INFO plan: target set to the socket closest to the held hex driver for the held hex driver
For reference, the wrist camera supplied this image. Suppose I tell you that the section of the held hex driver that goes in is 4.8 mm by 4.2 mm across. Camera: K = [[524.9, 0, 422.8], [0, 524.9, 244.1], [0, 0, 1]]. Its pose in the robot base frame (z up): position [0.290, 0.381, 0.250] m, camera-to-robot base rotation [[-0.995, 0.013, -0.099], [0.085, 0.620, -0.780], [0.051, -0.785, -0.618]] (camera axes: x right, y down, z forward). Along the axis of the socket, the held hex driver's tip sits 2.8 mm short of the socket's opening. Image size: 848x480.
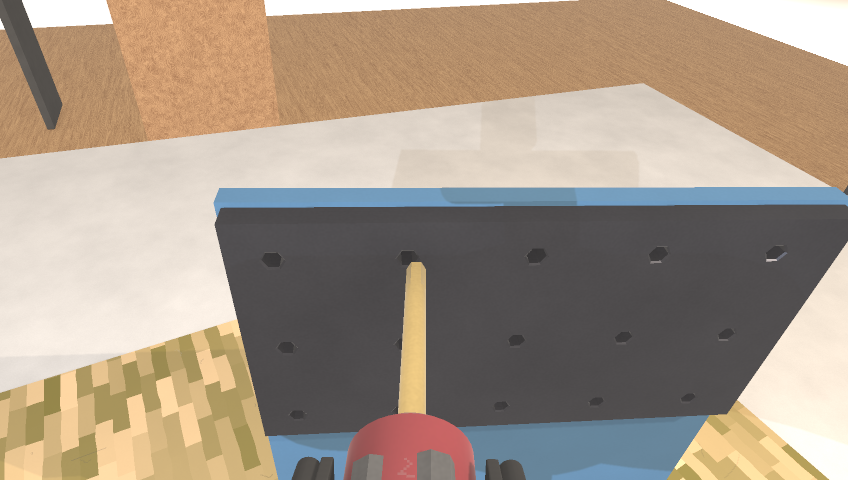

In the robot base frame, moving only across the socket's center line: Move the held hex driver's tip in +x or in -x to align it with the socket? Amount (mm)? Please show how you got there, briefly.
Move right ≈ -1.9 mm, along [-0.99, 0.00, 0.12]
Move away from the camera ≈ -1.1 mm, along [-0.12, 0.00, -0.99]
x: -1.9 × -0.99 + -1.1 × -0.12 = 2.0 mm
So: +x, 2.0 mm
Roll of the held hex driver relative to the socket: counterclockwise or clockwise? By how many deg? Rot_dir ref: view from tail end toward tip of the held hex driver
counterclockwise, 2°
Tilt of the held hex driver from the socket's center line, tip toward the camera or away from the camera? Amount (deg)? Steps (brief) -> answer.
If it were straight, the held hex driver would be seen about 41° from end-on
It's seen about 31° from end-on
Its tail end leans 41 - 31 = 10° toward the camera, so its tip points away from the camera
So: away, 10°
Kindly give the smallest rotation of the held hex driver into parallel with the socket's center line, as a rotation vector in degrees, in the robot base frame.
[-9, 0, 6]
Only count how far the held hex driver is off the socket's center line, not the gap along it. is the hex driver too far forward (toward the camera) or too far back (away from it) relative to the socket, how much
too far back, 1.1 mm
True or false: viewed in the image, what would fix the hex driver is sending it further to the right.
False
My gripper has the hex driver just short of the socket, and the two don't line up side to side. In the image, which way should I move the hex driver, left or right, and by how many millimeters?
Left, 1.9 mm
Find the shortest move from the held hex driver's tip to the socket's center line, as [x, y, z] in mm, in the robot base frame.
[2.0, 0.0, 0.8]
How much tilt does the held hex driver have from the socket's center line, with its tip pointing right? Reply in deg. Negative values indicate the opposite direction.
4
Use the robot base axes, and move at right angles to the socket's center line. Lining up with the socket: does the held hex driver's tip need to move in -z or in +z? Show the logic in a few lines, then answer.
Move right ≈ -1.9 mm, along [-0.99, 0.00, 0.12]
Move away from the camera ≈ -1.1 mm, along [-0.12, 0.00, -0.99]
z: -1.9 × 0.12 + -1.1 × -0.99 = 0.9 mm
So: +z
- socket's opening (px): (407, 258)
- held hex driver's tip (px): (416, 268)
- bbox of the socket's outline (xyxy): [397, 251, 418, 266]
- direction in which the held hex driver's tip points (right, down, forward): [0.00, -0.48, 0.88]
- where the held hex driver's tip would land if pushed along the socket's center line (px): (415, 261)
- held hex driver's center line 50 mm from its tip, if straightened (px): (437, 453)
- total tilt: 11°
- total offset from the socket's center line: 2.1 mm
